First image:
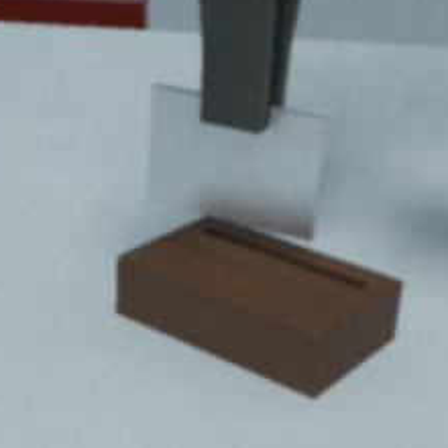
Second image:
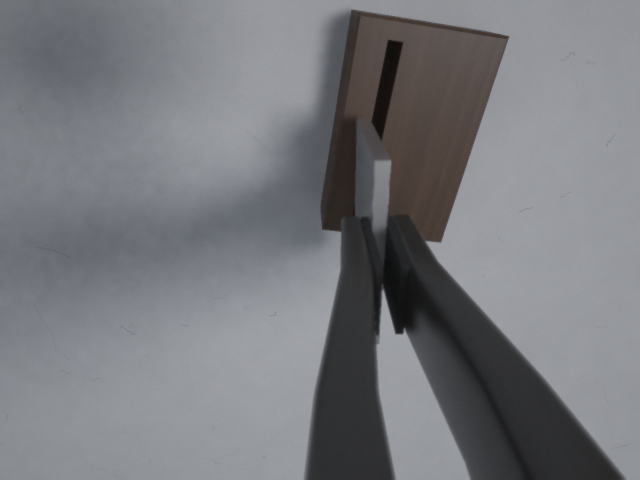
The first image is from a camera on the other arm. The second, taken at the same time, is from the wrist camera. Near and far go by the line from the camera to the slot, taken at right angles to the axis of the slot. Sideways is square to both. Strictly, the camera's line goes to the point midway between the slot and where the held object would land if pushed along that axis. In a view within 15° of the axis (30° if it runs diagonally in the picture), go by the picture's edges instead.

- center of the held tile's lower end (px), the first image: [228, 218]
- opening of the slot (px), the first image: [281, 256]
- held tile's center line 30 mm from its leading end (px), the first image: [235, 134]
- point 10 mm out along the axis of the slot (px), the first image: [284, 229]
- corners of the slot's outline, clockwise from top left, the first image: [200, 231], [209, 227], [369, 284], [361, 289]
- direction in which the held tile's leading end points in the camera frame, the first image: [-0.04, 0.90, 0.44]
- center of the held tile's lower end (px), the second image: [360, 202]
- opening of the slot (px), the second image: [375, 137]
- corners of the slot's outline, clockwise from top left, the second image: [387, 39], [403, 42], [365, 216], [352, 215]
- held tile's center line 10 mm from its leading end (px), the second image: [363, 215]
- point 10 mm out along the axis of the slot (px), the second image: [379, 146]
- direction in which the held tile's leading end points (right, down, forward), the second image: [-0.03, -0.51, 0.86]
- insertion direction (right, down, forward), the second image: [-0.03, -0.51, 0.86]
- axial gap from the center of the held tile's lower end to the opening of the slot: 6 mm
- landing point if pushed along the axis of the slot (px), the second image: [358, 195]
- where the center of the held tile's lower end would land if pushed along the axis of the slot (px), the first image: [227, 235]
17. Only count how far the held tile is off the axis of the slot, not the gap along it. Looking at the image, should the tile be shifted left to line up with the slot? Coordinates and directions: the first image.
No
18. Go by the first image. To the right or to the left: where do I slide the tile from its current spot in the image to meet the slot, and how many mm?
To the right, 19 mm
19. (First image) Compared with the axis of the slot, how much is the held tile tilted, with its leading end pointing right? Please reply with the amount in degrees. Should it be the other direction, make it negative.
0
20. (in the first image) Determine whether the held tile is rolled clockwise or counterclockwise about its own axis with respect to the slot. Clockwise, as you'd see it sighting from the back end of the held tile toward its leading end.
counterclockwise
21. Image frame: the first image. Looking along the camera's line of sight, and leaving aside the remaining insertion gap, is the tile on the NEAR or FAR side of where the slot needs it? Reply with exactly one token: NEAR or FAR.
FAR
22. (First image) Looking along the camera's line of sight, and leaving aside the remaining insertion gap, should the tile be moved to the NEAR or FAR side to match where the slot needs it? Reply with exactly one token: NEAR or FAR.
NEAR
